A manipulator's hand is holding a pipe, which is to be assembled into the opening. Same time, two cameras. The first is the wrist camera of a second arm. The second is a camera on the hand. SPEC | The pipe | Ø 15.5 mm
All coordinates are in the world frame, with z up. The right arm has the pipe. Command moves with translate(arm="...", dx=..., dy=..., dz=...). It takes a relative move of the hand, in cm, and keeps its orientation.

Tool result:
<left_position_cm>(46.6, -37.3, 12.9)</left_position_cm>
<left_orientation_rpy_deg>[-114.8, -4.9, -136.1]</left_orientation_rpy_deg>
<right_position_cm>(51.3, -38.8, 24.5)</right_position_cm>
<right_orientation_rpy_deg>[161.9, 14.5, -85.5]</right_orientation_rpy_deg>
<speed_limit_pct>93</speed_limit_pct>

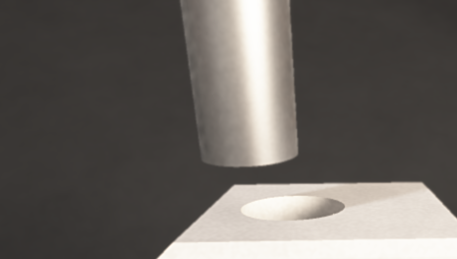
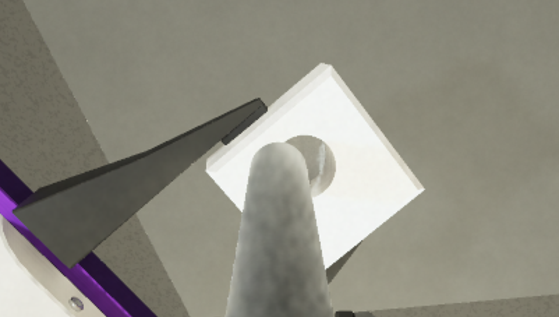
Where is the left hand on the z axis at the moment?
12.9
